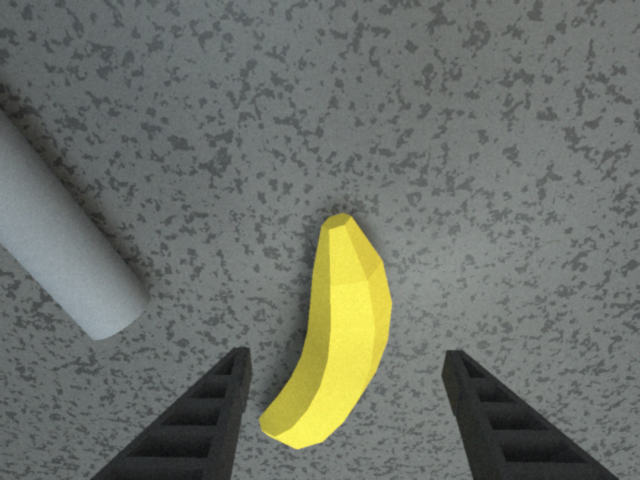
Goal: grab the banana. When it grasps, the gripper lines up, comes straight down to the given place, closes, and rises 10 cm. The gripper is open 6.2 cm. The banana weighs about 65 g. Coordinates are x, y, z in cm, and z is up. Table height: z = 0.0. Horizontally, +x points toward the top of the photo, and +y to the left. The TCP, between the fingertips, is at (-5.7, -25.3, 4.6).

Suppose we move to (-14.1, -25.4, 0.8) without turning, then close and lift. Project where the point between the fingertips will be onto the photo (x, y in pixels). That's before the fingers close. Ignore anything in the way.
(341, 424)

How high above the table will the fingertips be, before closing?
0.8 cm

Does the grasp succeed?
No.

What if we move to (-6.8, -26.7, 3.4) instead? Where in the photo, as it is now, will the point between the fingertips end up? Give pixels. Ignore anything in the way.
(382, 356)

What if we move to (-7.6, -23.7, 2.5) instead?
(303, 355)
